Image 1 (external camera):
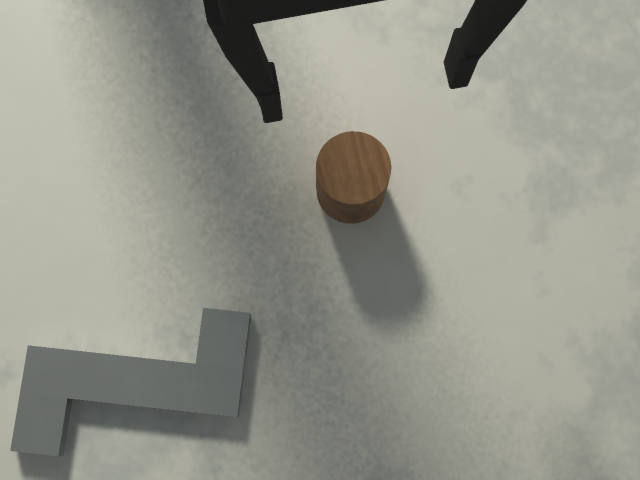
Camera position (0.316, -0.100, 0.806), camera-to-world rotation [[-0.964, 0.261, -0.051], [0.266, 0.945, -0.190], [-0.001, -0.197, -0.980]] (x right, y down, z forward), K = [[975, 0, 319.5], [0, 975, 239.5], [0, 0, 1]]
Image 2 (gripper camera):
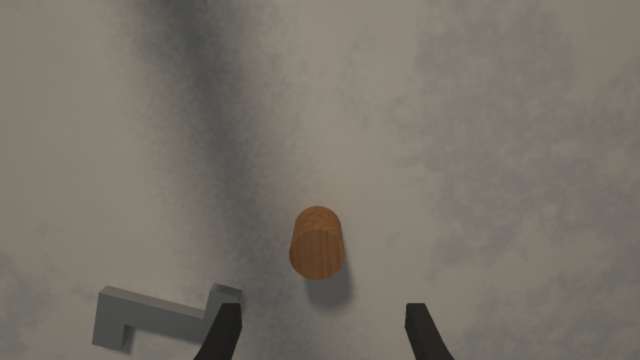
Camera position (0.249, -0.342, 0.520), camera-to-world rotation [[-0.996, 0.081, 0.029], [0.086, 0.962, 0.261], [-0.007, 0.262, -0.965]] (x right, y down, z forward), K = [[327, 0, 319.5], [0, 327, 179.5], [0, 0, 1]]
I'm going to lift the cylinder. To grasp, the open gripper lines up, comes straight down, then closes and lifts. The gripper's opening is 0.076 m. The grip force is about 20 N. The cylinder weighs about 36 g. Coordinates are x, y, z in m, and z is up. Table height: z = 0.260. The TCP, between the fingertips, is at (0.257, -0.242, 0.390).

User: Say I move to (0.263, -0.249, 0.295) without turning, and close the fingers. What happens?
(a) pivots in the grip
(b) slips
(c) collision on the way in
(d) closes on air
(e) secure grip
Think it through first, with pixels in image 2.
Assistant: Open fingertips: (262, 222) and (365, 222)
Their height above the table: 0.035 m
Way in: clear.
The fingers overlap it by 0.014 m from their tips.
They meet a corner or a slope.
That's too steep for friction to hold.
Answer: b
